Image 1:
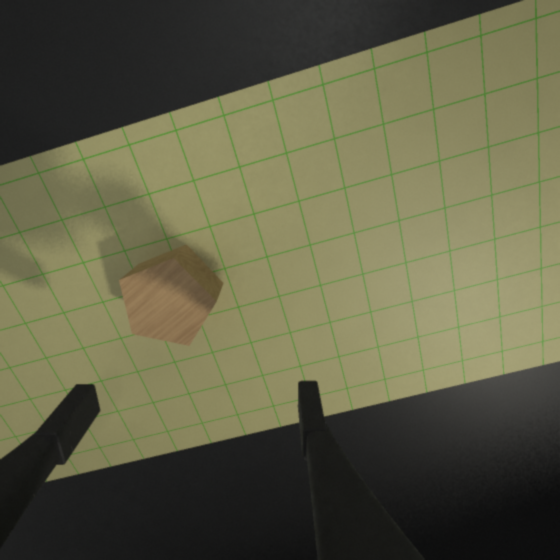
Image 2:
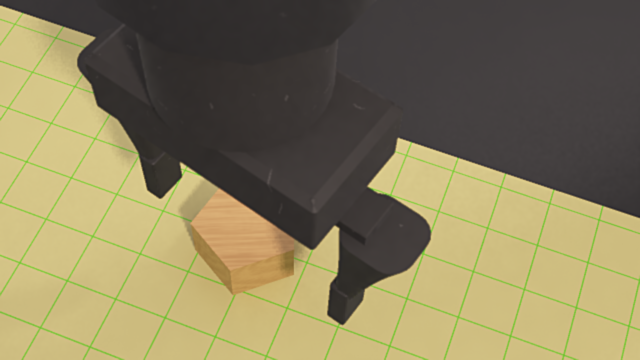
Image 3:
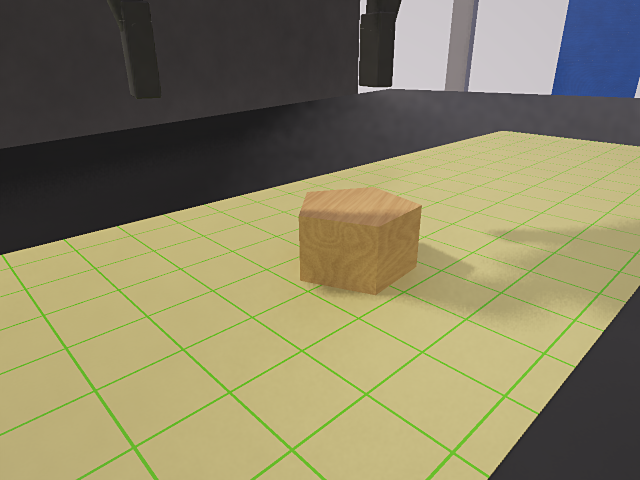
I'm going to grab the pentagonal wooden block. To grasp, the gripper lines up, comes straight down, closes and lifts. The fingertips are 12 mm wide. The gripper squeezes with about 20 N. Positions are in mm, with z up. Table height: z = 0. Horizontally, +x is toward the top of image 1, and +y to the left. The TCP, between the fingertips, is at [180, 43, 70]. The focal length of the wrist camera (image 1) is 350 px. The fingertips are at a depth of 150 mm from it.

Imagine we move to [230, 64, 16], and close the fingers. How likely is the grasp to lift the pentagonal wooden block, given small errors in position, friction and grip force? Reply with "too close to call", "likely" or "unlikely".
unlikely
